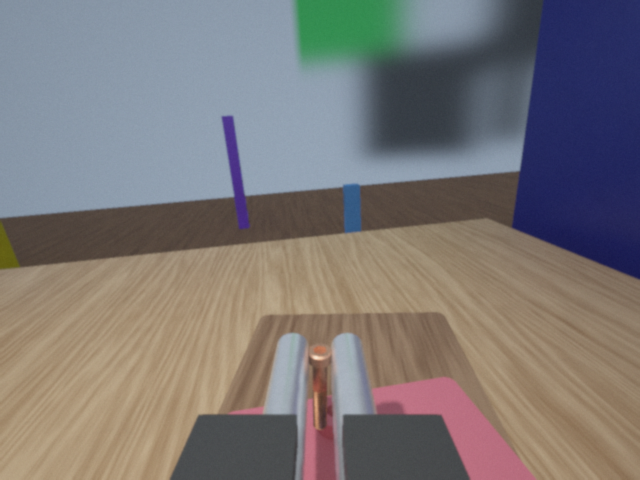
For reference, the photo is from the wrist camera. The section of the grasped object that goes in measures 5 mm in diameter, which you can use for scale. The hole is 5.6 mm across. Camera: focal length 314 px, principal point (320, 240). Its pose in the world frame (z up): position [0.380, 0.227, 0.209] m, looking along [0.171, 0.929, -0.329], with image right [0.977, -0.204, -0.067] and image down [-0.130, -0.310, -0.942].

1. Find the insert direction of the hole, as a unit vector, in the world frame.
[-0.07, 0.00, -1.00]
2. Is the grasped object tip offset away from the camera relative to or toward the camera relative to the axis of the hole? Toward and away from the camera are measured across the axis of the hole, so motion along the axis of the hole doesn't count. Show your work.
Tip at (319, 424), hole at (333, 410)
Gap along the axis ≈ 3.3 mm
Pushed straight in, it lands at (319, 431)
Its miss has a component of 21.3 px toward the camera
Scale that way ≈ 2.38 px/mm
Offset = 21.3 / 2.38 = 8.9 mm
Answer: toward
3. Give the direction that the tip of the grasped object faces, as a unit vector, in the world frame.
[-0.07, -0.02, -1.00]
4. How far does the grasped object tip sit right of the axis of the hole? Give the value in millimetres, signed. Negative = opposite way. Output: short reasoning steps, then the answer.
Tip at (319, 424), hole at (333, 410)
Gap along the axis ≈ 3.3 mm
Pushed straight in, it lands at (319, 431)
Its miss has a component of 13.6 px left
Scale that way ≈ 2.77 px/mm
Offset = 13.6 / 2.77 = 4.9 mm
Answer: -4.9
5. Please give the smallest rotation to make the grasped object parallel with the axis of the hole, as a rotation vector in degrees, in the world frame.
[1, 0, 0]
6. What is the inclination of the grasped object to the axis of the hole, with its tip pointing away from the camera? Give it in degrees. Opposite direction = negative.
-1
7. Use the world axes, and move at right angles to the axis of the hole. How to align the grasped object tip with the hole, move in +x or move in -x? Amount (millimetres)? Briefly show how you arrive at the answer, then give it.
Move right ≈ 4.9 mm, along [0.97, -0.23, -0.07]
Move away from the camera ≈ 9.0 mm, along [0.23, 0.97, -0.02]
x: 4.9 × 0.97 + 9.0 × 0.23 = 6.8 mm
Answer: +x, 6.8 mm
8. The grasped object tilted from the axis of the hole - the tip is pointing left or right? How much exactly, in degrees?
0 degrees
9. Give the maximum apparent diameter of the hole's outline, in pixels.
15 px
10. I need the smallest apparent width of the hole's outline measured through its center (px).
12 px
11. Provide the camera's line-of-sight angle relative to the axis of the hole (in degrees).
43 degrees
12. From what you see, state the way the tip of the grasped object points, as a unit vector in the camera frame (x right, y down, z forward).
[0.00, 0.96, 0.29]
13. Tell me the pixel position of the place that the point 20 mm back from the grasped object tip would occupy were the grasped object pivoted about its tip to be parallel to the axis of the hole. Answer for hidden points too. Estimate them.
(320, 377)
